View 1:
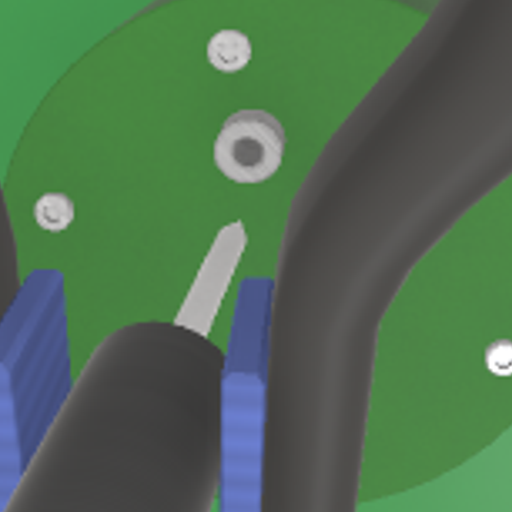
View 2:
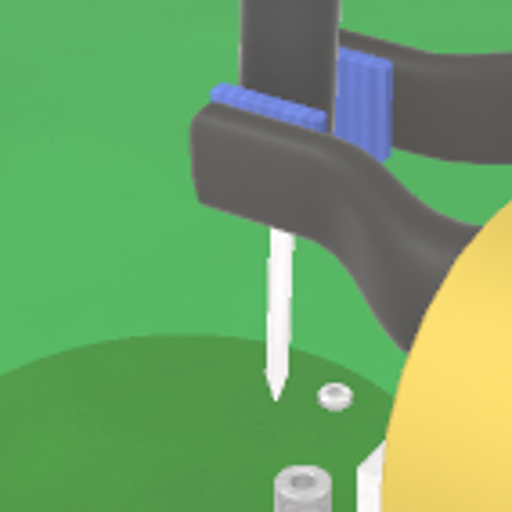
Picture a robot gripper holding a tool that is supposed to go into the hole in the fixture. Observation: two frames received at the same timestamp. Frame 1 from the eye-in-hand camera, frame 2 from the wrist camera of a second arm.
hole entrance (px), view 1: [247, 153]
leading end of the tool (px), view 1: [239, 223]
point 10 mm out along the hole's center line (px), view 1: [237, 181]
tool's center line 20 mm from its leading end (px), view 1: [200, 307]
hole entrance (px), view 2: [303, 480]
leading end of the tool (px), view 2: [275, 400]
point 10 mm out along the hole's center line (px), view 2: [303, 420]
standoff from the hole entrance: 12.0 mm
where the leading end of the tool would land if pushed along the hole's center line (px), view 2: [276, 472]
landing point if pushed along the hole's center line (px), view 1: [251, 185]
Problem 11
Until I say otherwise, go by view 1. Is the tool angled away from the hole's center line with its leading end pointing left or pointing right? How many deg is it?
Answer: 3° right
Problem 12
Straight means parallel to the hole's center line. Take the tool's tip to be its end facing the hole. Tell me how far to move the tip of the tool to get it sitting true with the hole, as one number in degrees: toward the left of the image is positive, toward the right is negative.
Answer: 3°
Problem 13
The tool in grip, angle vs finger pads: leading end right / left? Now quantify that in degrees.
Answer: 5° right
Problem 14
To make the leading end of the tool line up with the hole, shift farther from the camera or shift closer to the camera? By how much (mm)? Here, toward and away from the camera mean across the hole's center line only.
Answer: 3.6 mm closer
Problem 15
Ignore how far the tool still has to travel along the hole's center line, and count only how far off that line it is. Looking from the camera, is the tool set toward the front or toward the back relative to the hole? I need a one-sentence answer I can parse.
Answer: It is set toward the back.
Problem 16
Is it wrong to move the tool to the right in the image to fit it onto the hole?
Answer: Yes
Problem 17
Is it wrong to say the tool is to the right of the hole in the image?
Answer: No
